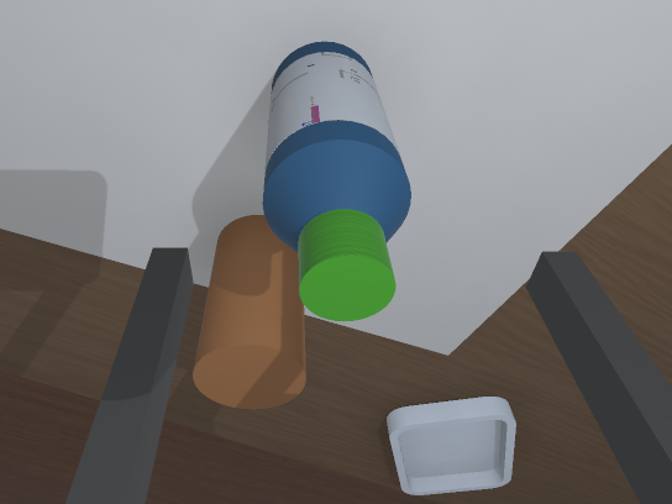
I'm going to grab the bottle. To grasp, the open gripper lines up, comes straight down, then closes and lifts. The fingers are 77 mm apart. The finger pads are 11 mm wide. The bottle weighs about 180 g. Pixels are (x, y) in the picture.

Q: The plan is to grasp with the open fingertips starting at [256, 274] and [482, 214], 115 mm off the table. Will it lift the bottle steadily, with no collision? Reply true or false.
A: true
